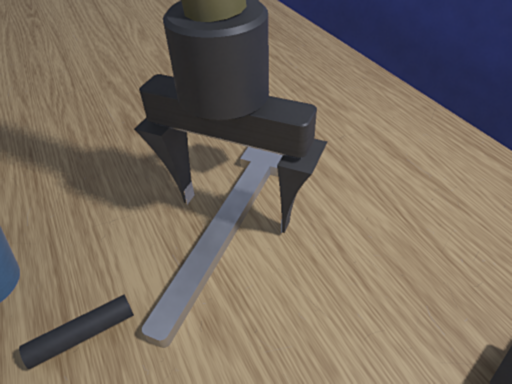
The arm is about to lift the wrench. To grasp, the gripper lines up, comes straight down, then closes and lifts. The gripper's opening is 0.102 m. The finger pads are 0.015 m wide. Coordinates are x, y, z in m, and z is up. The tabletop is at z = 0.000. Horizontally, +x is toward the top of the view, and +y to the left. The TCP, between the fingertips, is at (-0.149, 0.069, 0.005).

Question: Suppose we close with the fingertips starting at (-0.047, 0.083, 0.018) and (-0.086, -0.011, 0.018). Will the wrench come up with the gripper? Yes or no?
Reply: No

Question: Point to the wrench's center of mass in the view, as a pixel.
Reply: (233, 211)
